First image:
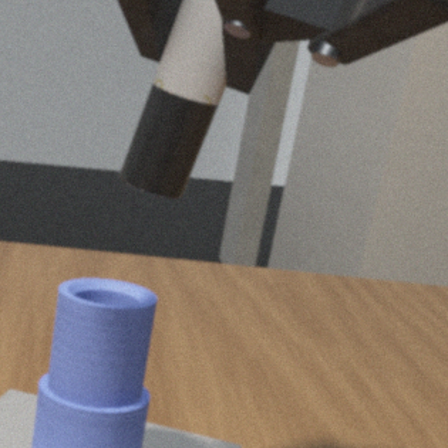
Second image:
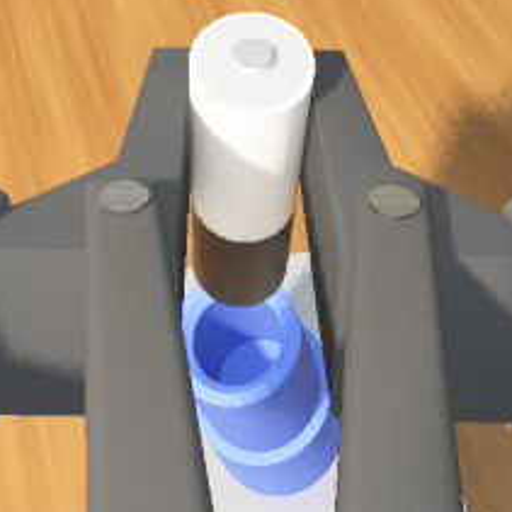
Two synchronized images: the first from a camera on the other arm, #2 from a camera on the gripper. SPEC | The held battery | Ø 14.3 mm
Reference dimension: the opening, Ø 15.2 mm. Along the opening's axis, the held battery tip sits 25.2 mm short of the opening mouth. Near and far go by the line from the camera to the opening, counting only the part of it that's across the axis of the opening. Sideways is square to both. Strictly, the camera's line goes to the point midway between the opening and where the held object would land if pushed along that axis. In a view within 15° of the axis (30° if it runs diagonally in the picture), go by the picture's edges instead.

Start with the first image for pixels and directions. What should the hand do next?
Tilt the held battery's upper end 12° to the left and 3° away from the viewer, pivoting on its tip. Shift the held battery 5.8 mm to the left and 0.9 mm away from the viewer. Then guide it straight in.
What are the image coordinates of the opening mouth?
(107, 292)
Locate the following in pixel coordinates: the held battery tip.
(150, 186)
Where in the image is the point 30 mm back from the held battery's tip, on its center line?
(203, 46)
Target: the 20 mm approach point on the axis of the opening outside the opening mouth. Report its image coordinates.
(119, 206)
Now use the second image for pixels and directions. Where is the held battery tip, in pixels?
(239, 260)
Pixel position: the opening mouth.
(234, 333)
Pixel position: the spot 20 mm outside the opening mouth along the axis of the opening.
(208, 283)
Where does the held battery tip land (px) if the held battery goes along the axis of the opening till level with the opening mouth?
(268, 326)
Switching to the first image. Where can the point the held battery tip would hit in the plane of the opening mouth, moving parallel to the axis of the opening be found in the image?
(133, 297)
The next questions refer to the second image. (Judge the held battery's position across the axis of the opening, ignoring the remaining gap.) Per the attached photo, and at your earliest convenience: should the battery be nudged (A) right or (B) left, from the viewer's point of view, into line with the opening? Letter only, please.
B
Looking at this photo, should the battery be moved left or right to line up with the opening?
It should be moved left.
